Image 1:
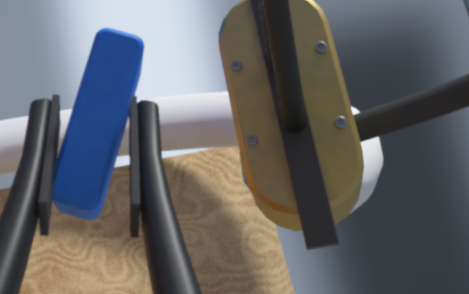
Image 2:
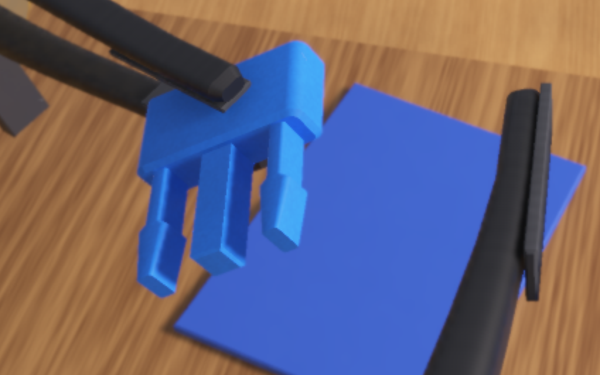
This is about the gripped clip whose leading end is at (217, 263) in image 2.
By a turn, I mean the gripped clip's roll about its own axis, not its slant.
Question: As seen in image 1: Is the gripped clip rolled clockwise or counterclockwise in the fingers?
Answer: clockwise
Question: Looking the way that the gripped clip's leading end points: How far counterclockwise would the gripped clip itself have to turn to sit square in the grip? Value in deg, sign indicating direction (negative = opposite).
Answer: 15.1
